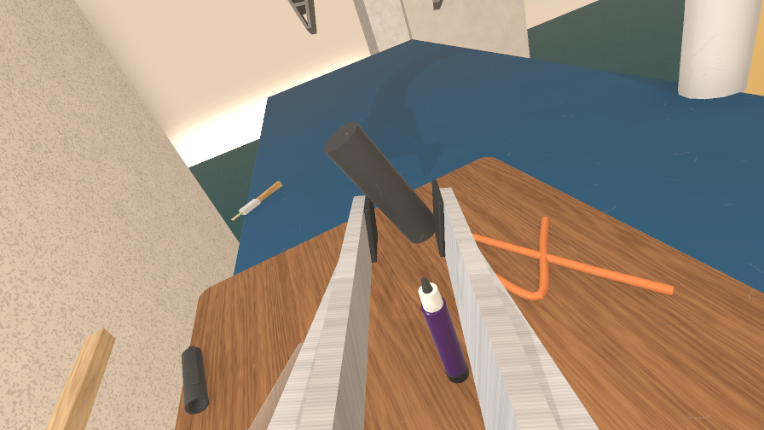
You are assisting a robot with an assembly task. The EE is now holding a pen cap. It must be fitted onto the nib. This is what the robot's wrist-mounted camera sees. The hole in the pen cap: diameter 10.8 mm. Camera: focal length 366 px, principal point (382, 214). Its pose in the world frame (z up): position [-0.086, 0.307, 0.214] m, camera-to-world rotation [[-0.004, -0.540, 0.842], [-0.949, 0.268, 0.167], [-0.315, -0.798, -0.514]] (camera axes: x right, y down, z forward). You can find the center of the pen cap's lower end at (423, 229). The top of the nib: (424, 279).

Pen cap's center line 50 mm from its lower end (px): (342, 139)
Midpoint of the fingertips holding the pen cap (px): (403, 208)
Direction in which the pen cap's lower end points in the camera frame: [0.59, 0.61, 0.53]
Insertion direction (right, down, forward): [0.32, 0.80, 0.51]
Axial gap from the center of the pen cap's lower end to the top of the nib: 29.9 mm
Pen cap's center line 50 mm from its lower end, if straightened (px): (384, 111)
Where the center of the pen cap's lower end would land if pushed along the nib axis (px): (440, 282)
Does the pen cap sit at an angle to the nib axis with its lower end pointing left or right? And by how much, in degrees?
Right, 19°
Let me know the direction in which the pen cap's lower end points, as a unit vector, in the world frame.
[0.11, -0.31, -0.95]
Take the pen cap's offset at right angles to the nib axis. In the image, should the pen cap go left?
Yes
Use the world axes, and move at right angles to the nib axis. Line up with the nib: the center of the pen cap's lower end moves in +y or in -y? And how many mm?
+y, 7.1 mm
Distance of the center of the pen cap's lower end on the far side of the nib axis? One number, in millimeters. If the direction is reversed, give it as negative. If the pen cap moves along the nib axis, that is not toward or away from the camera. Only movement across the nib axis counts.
-4.9
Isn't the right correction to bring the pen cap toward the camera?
No
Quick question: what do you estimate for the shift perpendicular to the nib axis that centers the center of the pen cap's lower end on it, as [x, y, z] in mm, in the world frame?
[4.1, 7.1, 0.0]
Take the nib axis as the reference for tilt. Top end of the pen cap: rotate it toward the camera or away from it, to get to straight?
Away
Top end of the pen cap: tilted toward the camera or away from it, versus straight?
Toward
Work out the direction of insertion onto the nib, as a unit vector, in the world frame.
[0.00, 0.00, -1.00]
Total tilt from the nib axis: 19°
